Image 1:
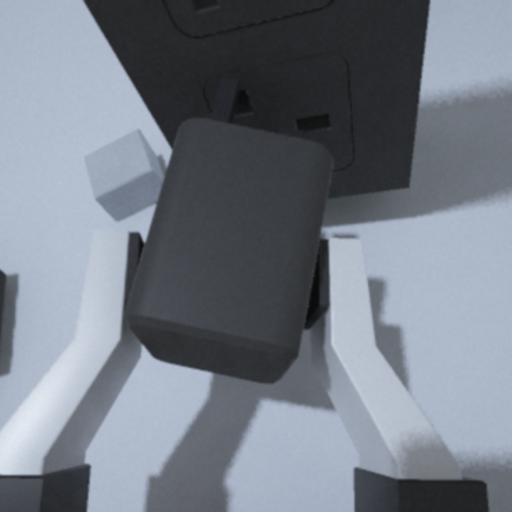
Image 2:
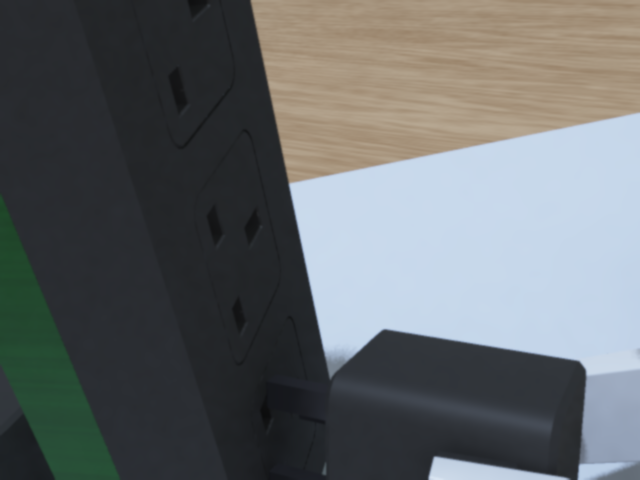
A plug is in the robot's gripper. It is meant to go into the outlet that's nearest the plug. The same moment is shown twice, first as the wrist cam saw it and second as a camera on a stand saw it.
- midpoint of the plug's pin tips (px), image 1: [265, 127]
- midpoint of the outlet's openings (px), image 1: [285, 129]
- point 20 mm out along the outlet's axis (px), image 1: [285, 191]
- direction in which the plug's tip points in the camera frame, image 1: [0.20, -0.94, 0.26]
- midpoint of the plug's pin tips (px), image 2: [290, 417]
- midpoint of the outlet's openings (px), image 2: [287, 419]
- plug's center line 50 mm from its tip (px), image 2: [504, 464]
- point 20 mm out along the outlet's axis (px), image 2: [367, 423]
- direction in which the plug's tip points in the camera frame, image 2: [-0.90, -0.11, 0.42]
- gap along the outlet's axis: 3.0 mm
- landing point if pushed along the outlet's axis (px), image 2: [278, 416]
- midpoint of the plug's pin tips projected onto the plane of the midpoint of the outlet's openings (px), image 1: [266, 117]
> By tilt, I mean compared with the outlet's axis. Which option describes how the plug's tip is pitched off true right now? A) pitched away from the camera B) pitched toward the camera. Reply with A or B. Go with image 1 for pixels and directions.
B
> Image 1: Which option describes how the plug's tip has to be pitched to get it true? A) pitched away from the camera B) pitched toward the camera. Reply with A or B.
A
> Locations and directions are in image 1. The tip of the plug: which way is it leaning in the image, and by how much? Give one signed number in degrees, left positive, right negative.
-10°
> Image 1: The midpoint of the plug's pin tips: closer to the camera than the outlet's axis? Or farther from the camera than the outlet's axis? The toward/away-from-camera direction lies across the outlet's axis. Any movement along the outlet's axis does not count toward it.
closer
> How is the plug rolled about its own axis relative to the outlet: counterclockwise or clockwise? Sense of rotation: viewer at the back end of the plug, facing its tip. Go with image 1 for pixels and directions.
clockwise
